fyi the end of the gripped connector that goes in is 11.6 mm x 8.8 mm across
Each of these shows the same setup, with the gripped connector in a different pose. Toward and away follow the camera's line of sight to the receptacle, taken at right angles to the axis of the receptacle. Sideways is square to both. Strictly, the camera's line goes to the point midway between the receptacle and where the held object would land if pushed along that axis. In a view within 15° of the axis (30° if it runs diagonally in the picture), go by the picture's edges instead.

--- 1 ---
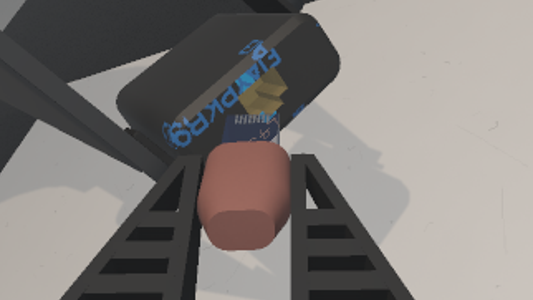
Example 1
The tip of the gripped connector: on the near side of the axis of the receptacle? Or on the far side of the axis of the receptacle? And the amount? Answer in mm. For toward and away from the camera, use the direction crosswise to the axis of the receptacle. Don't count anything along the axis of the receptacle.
5.2 mm to the near side
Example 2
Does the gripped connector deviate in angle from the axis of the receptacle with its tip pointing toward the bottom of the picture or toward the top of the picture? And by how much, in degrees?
28.2° up
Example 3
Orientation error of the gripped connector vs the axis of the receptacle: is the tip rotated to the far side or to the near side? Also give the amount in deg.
19.8° to the far side
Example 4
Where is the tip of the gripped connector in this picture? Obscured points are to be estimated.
(253, 127)
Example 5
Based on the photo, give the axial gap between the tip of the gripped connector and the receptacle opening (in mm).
11.3

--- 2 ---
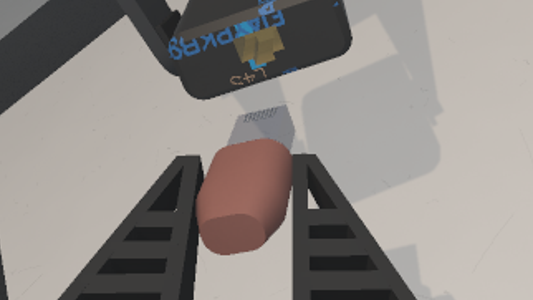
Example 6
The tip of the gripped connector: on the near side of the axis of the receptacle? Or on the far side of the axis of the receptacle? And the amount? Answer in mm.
6.5 mm to the far side
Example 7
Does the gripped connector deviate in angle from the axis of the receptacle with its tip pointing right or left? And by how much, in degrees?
8.0° right
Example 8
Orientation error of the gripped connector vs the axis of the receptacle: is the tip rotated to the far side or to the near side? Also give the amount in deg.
3.5° to the near side
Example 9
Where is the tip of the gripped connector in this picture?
(267, 121)
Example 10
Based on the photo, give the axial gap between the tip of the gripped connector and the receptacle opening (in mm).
27.1
